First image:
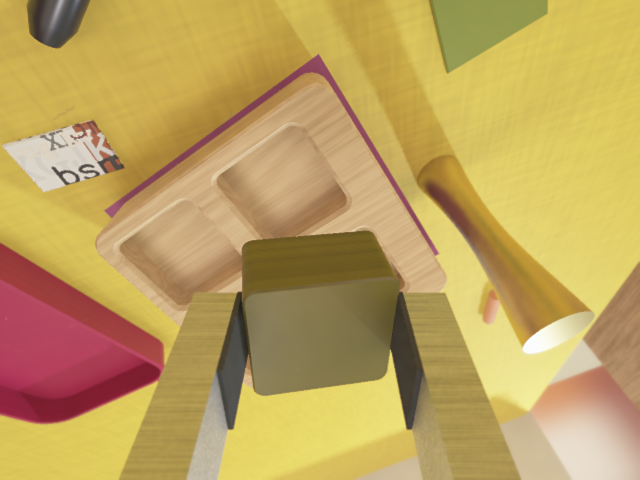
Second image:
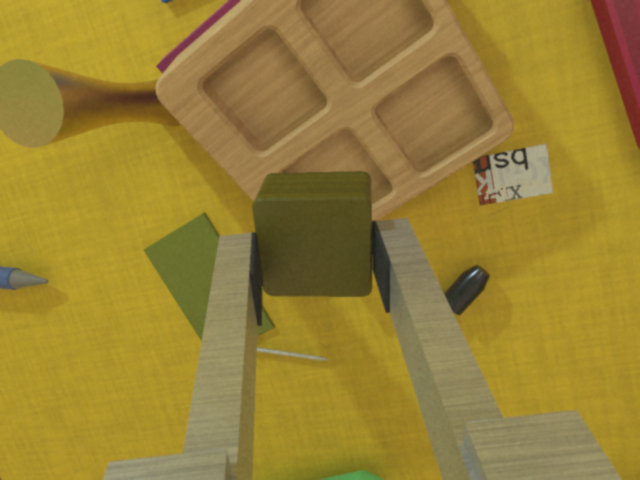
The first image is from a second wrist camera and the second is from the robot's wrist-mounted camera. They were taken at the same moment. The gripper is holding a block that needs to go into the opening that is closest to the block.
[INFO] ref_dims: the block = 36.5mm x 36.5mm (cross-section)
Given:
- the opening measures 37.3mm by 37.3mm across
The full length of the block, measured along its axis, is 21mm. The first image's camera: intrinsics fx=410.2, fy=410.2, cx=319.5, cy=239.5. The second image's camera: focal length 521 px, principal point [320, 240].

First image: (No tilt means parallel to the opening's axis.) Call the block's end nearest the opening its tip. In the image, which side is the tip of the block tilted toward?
Left
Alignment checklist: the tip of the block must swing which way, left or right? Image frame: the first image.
right
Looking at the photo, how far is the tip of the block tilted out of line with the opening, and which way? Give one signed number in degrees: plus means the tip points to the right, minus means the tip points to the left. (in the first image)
-5°
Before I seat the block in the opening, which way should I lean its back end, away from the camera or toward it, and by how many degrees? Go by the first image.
Toward the camera, by 5 degrees.
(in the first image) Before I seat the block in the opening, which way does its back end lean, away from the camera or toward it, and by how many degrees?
Away from the camera, by 5 degrees.
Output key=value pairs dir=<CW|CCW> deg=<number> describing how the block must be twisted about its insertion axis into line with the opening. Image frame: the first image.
dir=CCW deg=33
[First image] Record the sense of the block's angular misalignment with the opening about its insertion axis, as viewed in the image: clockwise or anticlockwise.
clockwise
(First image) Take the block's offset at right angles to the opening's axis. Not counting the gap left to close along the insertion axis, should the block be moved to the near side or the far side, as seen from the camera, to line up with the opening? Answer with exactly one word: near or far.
near
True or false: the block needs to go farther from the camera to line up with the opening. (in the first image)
False
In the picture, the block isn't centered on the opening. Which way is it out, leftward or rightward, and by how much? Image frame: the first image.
Rightward, 7.3 mm
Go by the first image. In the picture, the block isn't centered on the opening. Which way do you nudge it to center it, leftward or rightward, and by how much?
Leftward, 7.3 mm
